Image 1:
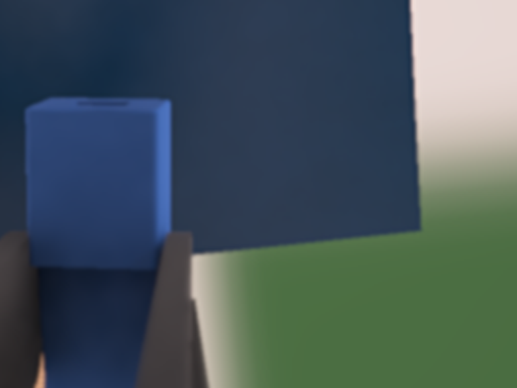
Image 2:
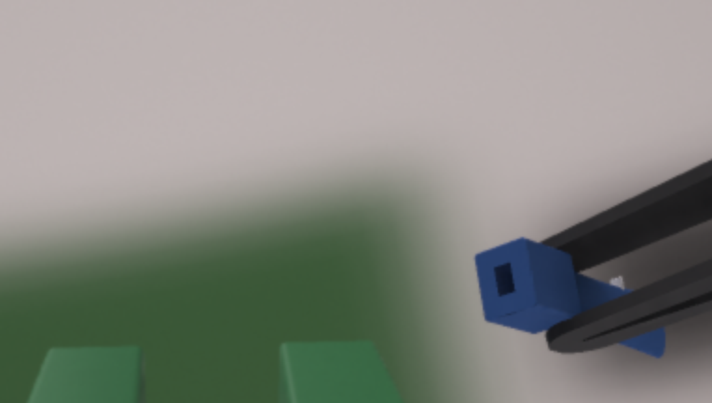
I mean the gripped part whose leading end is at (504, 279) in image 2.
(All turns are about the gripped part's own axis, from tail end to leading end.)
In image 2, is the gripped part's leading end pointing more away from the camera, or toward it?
toward
